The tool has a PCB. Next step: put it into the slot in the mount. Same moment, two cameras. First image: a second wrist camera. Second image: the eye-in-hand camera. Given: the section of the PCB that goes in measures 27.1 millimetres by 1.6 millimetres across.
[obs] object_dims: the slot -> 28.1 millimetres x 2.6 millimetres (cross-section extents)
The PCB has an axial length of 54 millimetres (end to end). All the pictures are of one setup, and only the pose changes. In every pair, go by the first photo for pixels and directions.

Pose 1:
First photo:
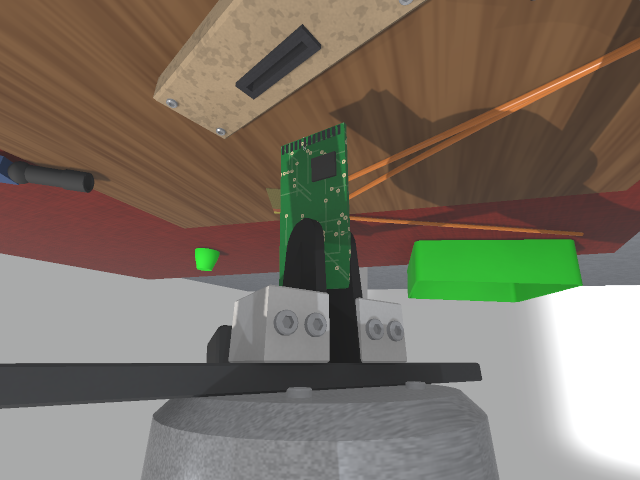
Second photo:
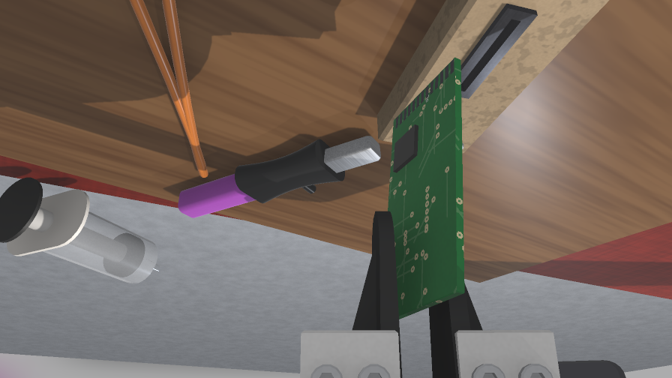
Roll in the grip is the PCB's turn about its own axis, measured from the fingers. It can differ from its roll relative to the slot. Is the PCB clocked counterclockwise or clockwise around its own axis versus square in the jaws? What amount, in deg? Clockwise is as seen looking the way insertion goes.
23.9 degrees clockwise
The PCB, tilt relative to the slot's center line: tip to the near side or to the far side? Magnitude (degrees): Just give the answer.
4.3 degrees to the near side
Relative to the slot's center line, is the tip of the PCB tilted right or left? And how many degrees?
5.1 degrees left
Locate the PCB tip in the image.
(311, 135)
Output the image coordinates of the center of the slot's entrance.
(274, 69)
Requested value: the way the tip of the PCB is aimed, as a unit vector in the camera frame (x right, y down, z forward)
[-0.01, -0.98, 0.21]

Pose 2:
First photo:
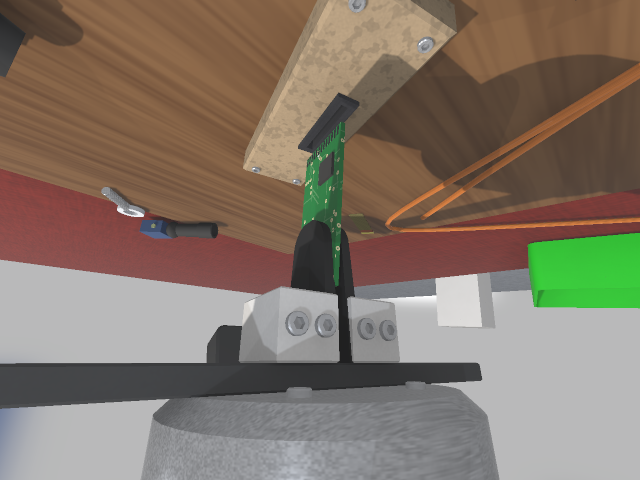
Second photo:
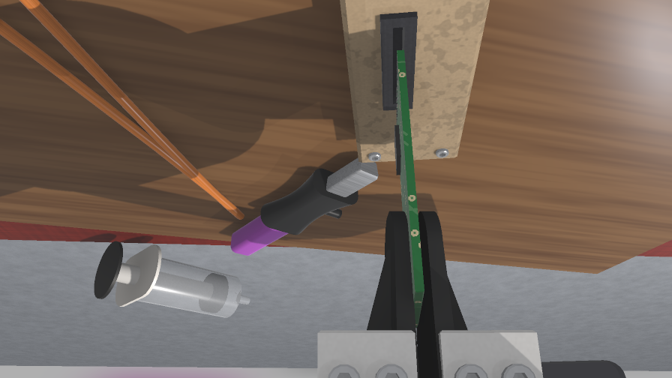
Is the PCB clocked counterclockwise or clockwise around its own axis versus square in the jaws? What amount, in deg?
6.4 degrees counterclockwise
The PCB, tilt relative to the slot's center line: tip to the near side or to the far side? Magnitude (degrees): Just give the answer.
0.0 degrees
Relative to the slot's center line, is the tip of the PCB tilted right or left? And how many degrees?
0.1 degrees left
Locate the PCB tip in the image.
(324, 143)
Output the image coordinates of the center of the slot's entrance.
(325, 129)
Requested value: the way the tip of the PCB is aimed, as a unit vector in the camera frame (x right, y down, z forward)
[0.06, -0.95, 0.29]

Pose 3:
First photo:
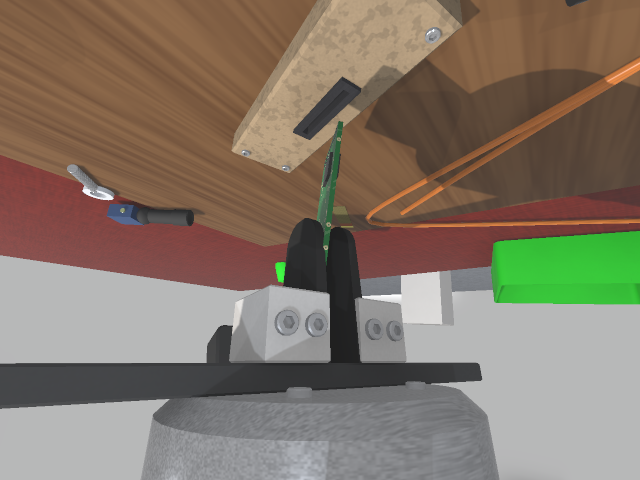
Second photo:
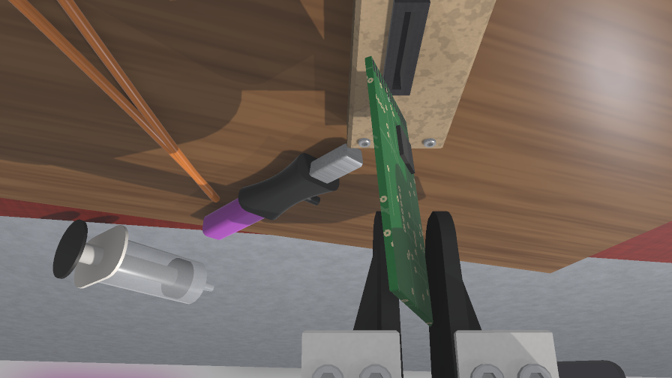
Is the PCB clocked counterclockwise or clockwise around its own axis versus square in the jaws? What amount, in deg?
24.1 degrees counterclockwise
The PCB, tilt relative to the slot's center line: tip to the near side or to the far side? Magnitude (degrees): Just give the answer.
0.5 degrees to the near side
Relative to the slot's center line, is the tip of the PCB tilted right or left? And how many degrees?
3.4 degrees right
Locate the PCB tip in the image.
(332, 144)
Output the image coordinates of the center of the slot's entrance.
(323, 114)
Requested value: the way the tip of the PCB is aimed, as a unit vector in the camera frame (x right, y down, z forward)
[0.12, -0.95, 0.29]
